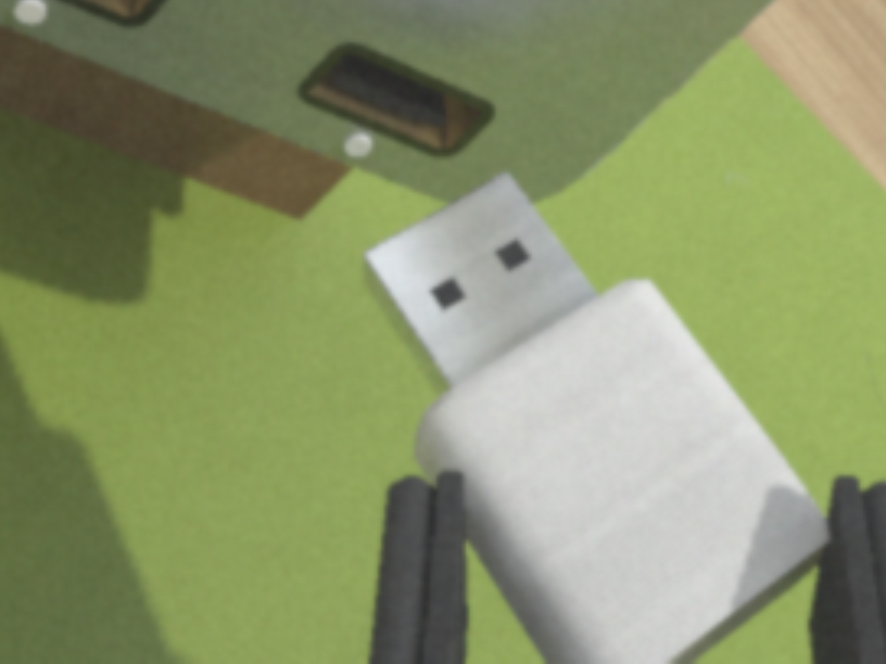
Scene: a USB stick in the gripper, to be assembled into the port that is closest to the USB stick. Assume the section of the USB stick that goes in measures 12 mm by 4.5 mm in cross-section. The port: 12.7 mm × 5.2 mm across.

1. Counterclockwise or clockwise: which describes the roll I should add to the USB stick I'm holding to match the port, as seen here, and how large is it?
Clockwise, 38°.
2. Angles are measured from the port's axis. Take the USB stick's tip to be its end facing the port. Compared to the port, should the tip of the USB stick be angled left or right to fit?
Right.
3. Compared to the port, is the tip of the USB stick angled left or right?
Left.
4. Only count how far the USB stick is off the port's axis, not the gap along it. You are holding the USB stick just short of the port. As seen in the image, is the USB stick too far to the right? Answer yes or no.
Yes
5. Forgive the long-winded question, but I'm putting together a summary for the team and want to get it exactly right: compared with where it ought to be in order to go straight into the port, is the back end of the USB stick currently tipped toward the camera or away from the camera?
Away
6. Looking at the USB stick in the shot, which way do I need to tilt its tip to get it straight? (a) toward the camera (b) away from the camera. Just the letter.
b
